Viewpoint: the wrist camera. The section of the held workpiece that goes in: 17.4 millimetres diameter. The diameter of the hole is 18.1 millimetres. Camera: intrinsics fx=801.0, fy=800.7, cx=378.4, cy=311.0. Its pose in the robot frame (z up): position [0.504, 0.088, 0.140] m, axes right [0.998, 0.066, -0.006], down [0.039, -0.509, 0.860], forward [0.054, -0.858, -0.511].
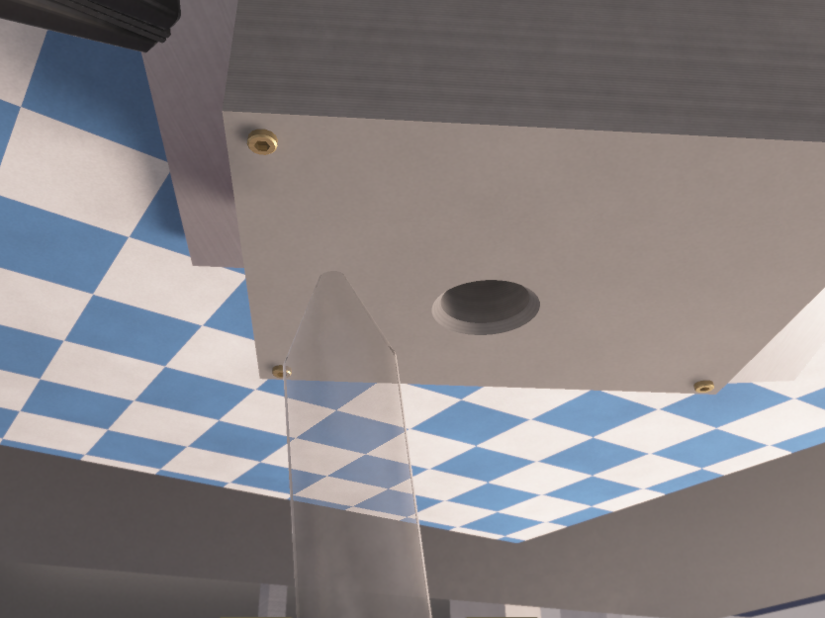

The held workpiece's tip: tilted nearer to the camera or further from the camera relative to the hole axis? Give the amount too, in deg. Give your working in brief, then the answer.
If it were straight, the held workpiece would be seen about 57° from end-on
It's seen about 57° from end-on
Its back end leans 57 - 57 = 0°
Answer: 0°
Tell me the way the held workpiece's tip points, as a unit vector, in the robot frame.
[-0.12, 0.00, -0.99]
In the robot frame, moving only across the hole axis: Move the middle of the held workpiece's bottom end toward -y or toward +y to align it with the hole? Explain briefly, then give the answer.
Move to the right ≈ 27.5 mm, along [0.99, 0.12, 0.00]
Move further from the camera ≈ 32.1 mm, along [0.12, -0.99, 0.00]
y: 27.5 × 0.12 + 32.1 × -0.99 = -28.5 mm
Answer: -y
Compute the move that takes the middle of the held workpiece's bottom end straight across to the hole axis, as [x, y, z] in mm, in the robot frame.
[31.1, -28.6, 0.0]
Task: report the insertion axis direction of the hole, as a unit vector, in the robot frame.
[0.00, 0.00, -1.00]
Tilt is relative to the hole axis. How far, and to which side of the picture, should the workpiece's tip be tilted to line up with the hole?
7° to the right
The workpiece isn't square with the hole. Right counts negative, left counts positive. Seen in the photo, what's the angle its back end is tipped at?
-7°
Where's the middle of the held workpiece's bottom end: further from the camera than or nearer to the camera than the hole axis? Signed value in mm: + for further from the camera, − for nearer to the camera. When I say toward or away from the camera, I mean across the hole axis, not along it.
-32.1
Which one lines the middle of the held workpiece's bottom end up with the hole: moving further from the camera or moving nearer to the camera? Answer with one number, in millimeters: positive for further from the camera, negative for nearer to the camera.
32.1
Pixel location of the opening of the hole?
(485, 309)
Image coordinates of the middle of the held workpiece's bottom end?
(332, 278)
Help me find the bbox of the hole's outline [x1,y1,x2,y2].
[441, 285, 530, 330]
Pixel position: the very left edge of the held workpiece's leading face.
(318, 279)
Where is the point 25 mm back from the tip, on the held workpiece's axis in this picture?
(345, 421)
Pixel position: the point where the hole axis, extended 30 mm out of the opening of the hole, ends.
(495, 449)
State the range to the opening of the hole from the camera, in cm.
16.4 cm
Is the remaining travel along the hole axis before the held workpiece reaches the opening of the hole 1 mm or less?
no
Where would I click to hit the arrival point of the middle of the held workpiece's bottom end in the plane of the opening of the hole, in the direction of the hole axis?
(334, 215)
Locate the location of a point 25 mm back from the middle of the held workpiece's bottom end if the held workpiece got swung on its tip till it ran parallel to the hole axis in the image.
(325, 421)
